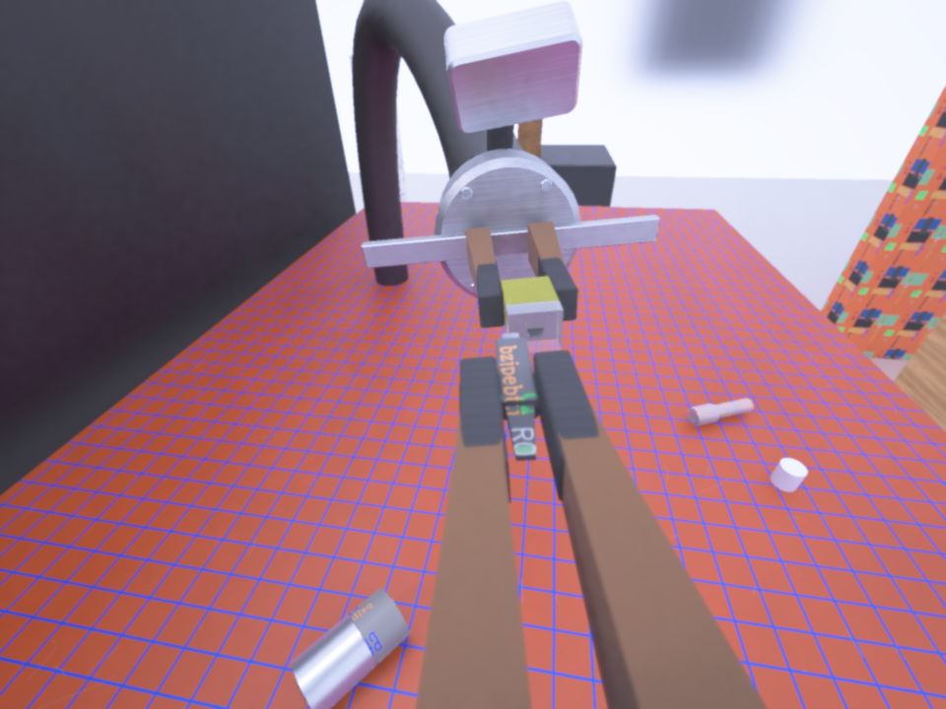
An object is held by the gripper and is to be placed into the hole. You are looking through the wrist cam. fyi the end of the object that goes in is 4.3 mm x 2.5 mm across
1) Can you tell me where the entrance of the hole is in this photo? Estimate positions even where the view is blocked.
(535, 332)

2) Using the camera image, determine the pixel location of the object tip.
(510, 336)

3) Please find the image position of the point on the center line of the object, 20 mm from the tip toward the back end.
(516, 383)

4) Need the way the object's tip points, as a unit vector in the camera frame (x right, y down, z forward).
[0.01, -0.56, 0.83]

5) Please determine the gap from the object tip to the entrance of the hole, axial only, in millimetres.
7

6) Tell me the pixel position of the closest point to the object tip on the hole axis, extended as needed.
(539, 345)

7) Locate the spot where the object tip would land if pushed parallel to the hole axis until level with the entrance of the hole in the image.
(507, 324)

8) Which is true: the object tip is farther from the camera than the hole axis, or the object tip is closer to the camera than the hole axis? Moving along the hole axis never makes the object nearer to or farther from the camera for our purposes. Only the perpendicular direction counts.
Closer

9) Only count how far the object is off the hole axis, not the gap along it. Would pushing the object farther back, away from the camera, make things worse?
No

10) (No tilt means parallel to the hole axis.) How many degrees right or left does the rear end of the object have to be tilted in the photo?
2° right.
